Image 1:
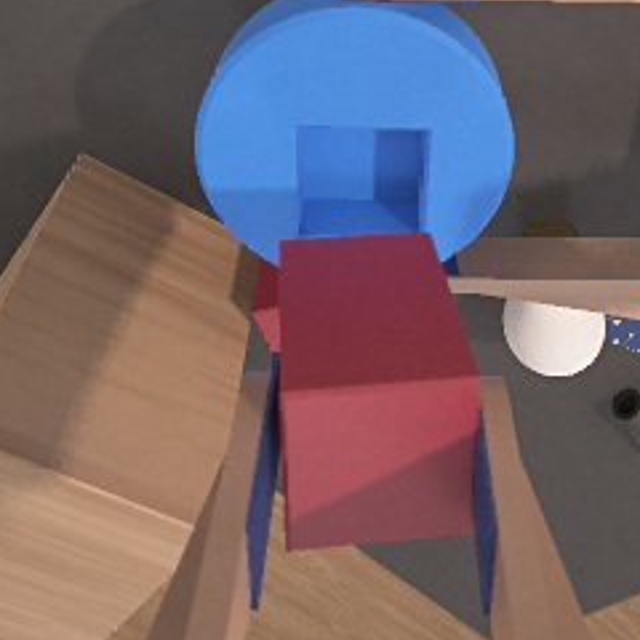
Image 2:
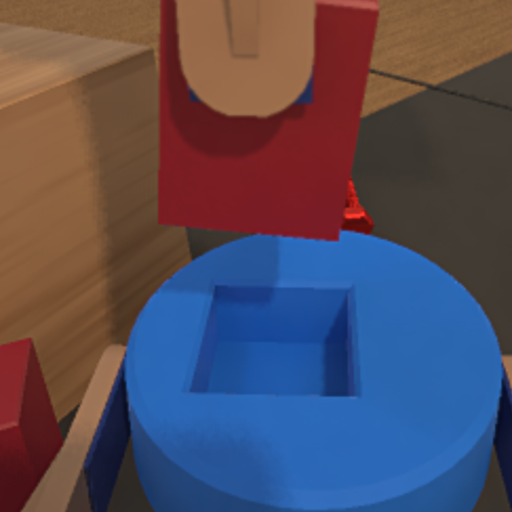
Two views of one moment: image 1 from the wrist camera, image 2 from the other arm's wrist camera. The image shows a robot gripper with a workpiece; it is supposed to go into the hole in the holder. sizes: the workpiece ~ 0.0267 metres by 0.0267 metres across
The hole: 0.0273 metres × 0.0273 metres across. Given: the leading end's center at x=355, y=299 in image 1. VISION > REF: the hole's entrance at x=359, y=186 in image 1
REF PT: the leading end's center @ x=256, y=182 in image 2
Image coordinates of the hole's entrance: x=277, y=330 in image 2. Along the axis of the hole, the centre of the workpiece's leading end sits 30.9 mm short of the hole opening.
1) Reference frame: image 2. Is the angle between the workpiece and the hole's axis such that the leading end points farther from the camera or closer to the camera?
farther
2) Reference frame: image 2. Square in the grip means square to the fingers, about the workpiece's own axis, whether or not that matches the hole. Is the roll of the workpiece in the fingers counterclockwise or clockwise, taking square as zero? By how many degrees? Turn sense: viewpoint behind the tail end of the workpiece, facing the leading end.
counterclockwise, 0.4 degrees
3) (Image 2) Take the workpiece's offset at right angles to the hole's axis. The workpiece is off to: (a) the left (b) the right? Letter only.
a
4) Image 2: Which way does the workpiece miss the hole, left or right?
left
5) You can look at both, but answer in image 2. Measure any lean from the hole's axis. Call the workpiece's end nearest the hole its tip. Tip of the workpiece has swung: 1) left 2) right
1
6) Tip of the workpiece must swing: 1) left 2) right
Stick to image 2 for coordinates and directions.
2
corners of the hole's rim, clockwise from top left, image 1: x=295, y=129, x=426, y=132, x=420, y=241, x=297, y=237
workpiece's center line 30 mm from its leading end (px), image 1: x=374, y=422
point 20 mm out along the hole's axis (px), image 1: x=357, y=245
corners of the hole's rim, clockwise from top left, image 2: x=215, y=281, x=349, y=284, x=355, y=392, x=188, y=388
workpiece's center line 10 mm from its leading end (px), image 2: x=261, y=131
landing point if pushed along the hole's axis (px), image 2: x=258, y=330
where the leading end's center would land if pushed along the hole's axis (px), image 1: x=359, y=200
